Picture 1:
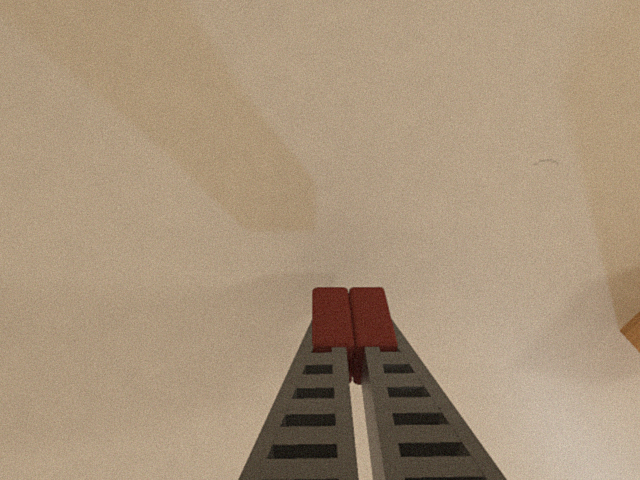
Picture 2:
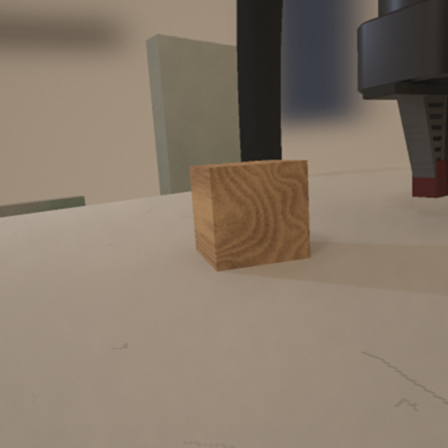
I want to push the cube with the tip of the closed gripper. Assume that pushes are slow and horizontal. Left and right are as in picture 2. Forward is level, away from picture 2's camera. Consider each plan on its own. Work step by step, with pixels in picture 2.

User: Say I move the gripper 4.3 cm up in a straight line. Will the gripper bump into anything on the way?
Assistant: Path of the gripper's tip: (433, 195) to (435, 123)
Height above the table: 1.4 cm to 5.7 cm
Nothing is in the way.
Answer: No.

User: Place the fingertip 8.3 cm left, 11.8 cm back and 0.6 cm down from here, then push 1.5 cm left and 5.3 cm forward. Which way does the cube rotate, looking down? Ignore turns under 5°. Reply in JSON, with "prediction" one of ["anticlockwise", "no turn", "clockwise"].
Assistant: Center of mass: (246, 209)
Path: (365, 268) to (294, 237)
Looking along the push, its line passes 1.9 cm right of the center of mass.
Pushing on the right turns it counterclockwise.
Answer: {"prediction": "anticlockwise"}

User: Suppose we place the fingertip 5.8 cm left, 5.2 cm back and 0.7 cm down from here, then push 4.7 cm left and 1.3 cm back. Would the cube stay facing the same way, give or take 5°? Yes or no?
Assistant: Center of mass: (246, 209)
Path: (368, 229) to (276, 241)
Looking along the push, its line passes 0.8 cm left of the center of mass.
Pushing on the left turns it clockwise.
Answer: No

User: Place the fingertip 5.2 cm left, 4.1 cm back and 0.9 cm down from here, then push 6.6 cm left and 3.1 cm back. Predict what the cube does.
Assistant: Center of mass: (246, 209)
Path: (373, 228) to (252, 250)
Looking along the push, its line passes 1.1 cm left of the center of mass.
Pushing on the left turns it clockwise.
Answer: It slides, and turns clockwise by about 45° (seen from above).

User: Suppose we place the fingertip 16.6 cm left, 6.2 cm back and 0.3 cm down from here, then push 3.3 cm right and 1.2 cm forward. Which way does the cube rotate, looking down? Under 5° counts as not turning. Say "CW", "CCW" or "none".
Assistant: Center of mass: (246, 209)
Path: (148, 237) to (218, 228)
Looking along the push, its line passes 1.5 cm left of the center of mass.
Pushing on the left turns it clockwise.
Answer: CW

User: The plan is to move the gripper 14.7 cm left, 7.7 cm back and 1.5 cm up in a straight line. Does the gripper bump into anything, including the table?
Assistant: Path of the gripper's tip: (433, 195) to (180, 202)
Height above the table: 1.4 cm to 2.8 cm
After 9.7 cm, a finger hits the cube at (278, 160).
Answer: Yes
